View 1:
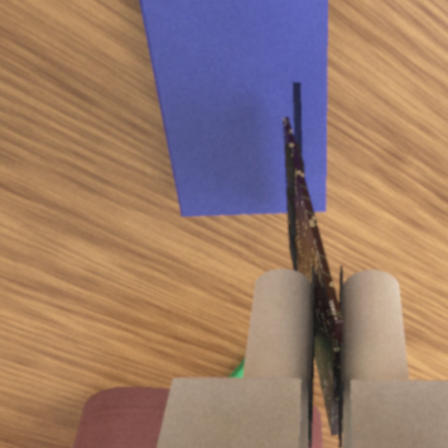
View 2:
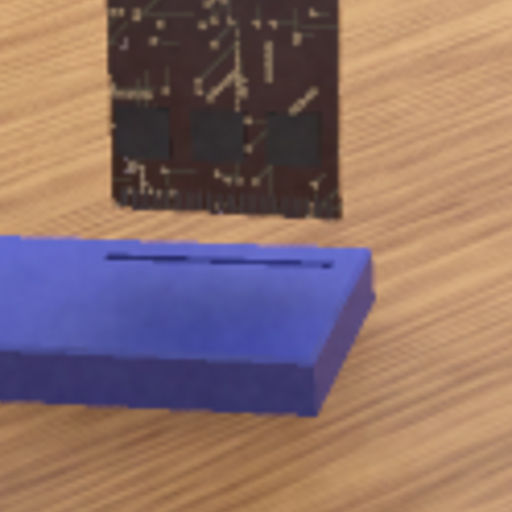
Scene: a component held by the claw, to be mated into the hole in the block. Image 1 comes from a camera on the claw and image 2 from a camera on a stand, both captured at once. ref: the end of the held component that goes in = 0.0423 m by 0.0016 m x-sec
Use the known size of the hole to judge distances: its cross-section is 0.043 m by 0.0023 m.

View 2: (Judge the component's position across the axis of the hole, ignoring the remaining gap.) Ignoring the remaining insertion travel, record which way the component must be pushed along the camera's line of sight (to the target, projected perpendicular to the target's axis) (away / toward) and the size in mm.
Away, 4.1 mm
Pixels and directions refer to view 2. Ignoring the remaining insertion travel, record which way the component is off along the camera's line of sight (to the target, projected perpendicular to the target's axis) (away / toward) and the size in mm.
Toward, 4.1 mm
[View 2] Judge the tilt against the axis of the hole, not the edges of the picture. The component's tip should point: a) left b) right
b
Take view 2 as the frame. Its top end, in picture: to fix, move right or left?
left
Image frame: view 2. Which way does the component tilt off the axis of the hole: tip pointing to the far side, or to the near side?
near side
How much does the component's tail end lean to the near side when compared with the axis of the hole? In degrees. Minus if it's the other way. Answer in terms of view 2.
-7
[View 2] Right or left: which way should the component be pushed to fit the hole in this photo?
It should be pushed to the left.
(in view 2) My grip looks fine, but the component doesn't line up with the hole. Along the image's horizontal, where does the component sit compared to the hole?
To the right of it.
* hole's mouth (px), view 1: (298, 146)
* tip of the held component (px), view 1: (288, 178)
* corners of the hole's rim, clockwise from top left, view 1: (292, 82), (300, 82), (303, 202), (296, 202)
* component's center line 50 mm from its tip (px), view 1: (320, 317)
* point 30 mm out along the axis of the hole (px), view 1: (301, 214)
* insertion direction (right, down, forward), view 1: [-0.07, -0.65, 0.76]
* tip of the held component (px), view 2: (226, 213)
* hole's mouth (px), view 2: (218, 260)
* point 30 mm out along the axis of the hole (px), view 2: (204, 108)
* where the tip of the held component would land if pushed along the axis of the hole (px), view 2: (231, 269)
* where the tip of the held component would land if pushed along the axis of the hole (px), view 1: (287, 156)
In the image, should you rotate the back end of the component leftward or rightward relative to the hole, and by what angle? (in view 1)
Leftward, 8°
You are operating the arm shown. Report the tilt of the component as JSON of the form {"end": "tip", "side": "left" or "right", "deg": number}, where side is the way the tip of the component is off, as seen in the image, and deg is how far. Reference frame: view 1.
{"end": "tip", "side": "left", "deg": 8}
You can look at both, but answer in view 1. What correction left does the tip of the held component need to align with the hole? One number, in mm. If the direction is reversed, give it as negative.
-3.3
